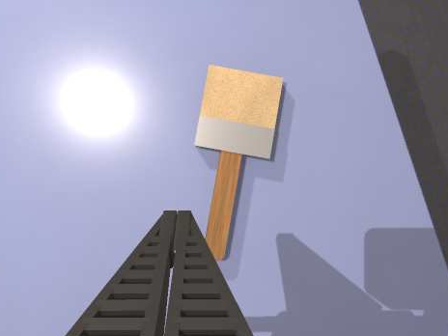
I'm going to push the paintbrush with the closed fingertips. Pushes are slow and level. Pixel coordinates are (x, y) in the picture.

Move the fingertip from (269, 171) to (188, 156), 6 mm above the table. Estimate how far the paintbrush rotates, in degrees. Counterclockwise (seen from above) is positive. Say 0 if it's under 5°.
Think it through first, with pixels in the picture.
In the picture, it goes mostly left.
The center of mass is at (233, 141).
The push's line passes below the center of mass.
Pushing left, below the center of mass, turns it clockwise.
Answer: -38
